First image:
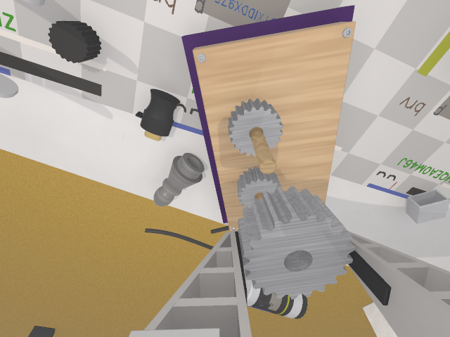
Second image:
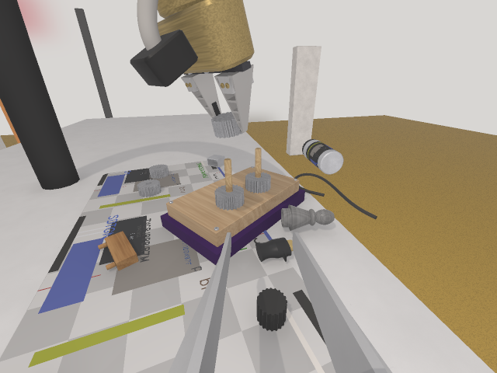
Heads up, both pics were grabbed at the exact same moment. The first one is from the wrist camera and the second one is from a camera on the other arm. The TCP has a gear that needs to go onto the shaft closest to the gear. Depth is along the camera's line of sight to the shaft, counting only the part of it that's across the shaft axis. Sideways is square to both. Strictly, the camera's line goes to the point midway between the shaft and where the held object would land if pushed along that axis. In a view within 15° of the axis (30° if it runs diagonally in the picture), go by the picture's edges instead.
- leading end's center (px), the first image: [282, 225]
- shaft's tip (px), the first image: [268, 168]
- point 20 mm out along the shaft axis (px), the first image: [276, 191]
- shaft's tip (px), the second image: [227, 159]
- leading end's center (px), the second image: [230, 131]
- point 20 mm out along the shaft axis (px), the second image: [226, 144]
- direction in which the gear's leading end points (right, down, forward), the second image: [0.17, 0.83, 0.54]
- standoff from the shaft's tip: 35 mm
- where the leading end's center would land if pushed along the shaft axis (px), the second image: [232, 157]
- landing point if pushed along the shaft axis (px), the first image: [267, 179]
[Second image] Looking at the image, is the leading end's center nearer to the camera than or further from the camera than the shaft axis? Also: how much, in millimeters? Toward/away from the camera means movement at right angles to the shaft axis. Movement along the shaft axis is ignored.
further, 5 mm
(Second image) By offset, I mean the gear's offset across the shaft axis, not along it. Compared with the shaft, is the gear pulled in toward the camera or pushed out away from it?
Pushed out
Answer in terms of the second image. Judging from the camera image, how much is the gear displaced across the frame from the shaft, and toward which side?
6 mm toward the right
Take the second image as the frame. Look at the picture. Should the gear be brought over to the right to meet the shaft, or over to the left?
left
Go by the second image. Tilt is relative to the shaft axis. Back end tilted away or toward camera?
toward
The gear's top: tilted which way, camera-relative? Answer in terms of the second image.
Toward the camera.
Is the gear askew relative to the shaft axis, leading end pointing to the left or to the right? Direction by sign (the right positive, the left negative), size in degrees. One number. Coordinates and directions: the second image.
+9.9
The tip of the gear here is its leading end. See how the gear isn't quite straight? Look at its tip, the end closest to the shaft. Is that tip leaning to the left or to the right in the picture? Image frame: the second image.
Right
